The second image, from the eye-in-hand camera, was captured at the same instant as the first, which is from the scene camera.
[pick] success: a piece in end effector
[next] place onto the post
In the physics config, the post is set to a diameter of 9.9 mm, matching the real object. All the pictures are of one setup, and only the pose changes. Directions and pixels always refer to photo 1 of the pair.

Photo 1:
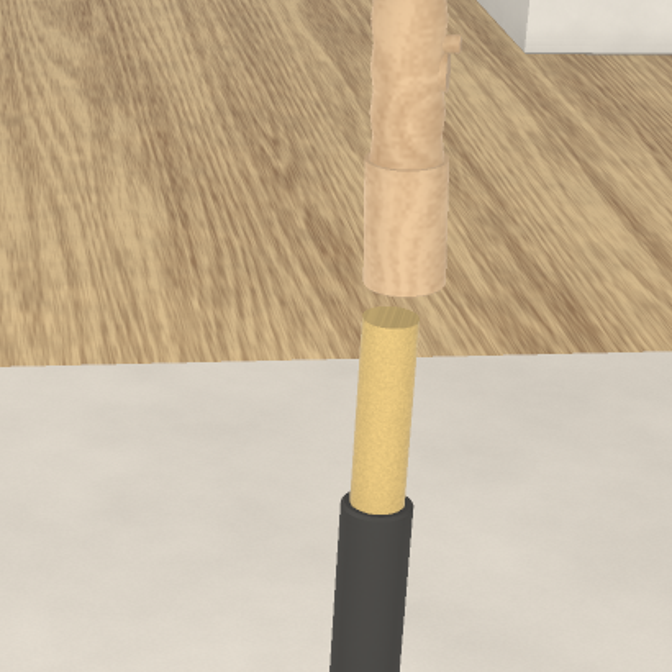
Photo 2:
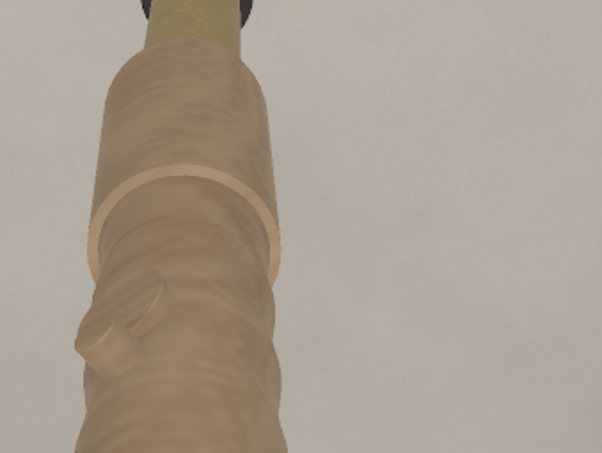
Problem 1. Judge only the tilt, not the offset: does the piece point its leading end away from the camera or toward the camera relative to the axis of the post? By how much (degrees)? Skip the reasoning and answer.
Toward, 1°

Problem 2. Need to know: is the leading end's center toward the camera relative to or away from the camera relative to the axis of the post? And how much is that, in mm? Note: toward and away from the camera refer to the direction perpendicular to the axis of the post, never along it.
Toward, 1.7 mm

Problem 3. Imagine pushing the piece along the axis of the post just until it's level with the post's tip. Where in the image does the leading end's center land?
(401, 322)

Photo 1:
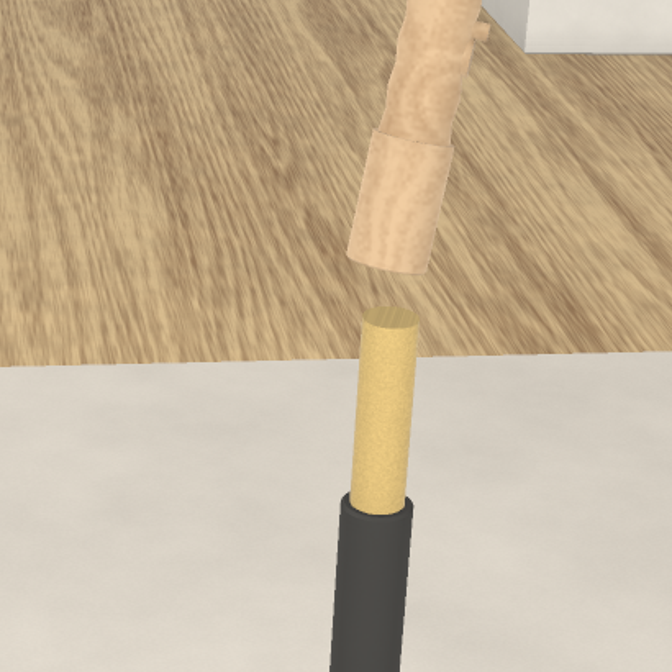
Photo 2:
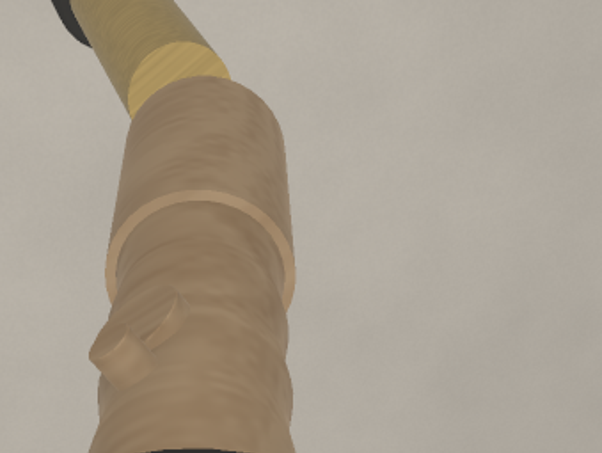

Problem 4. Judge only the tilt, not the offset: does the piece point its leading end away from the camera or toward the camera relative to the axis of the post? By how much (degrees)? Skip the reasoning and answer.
Toward, 12°

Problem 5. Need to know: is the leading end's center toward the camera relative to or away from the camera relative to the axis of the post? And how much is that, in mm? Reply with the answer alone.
Away, 1.3 mm

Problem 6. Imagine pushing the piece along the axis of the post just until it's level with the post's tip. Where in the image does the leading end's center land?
(382, 313)

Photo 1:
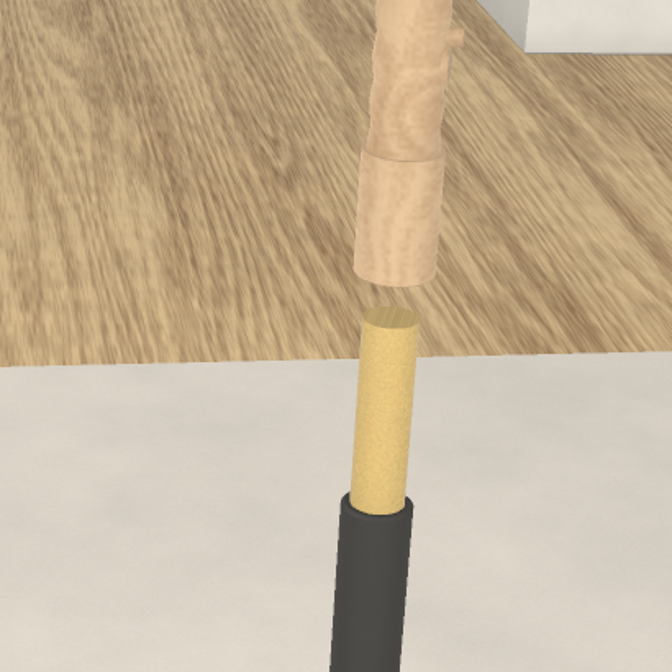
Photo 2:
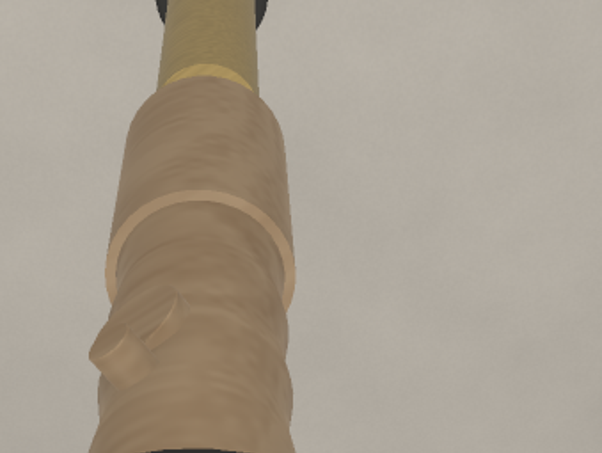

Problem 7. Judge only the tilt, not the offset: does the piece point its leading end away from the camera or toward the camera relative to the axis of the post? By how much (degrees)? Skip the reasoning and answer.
0°

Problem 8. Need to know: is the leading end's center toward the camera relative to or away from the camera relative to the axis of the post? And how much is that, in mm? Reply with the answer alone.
0.0 mm

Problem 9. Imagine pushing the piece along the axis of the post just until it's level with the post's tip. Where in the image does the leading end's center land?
(391, 317)

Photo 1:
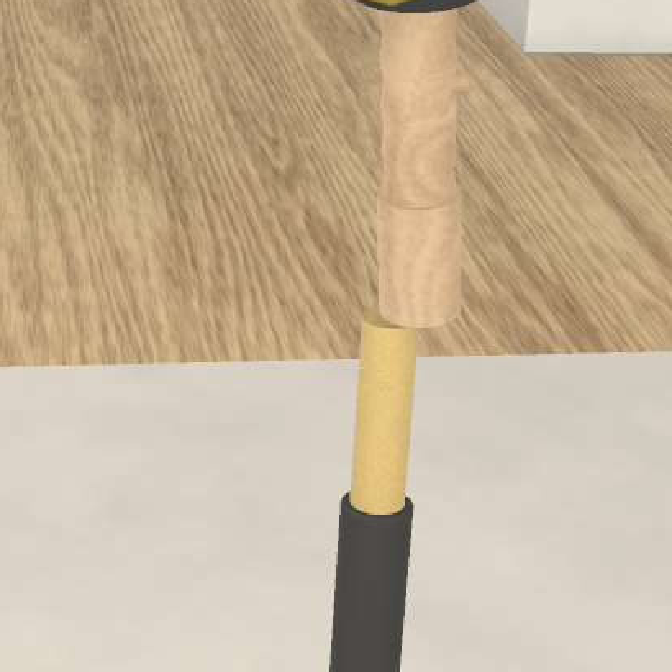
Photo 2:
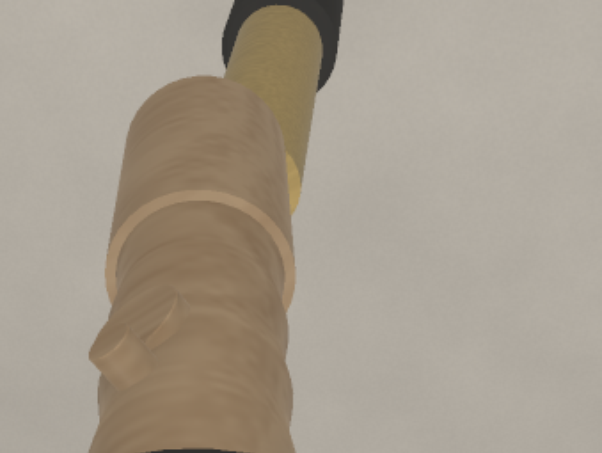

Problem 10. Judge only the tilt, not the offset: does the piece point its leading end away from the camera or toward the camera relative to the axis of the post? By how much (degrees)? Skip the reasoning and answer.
Away, 5°

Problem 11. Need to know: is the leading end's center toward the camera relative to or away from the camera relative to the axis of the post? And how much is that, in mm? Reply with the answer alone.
Away, 0.4 mm

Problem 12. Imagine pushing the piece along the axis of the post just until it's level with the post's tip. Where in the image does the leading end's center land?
(419, 318)

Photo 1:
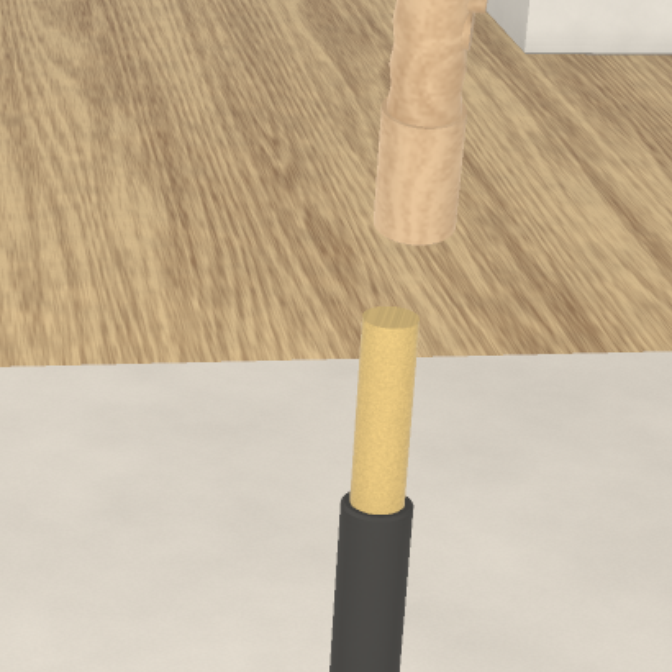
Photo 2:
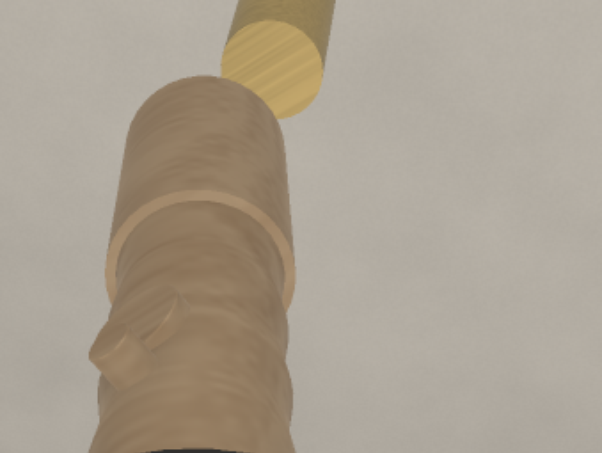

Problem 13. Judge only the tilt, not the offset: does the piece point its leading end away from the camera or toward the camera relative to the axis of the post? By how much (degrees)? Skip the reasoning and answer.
Away, 10°

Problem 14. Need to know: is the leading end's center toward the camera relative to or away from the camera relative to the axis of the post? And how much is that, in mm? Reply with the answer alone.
Away, 2.9 mm

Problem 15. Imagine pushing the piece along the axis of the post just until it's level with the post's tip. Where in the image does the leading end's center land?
(407, 312)
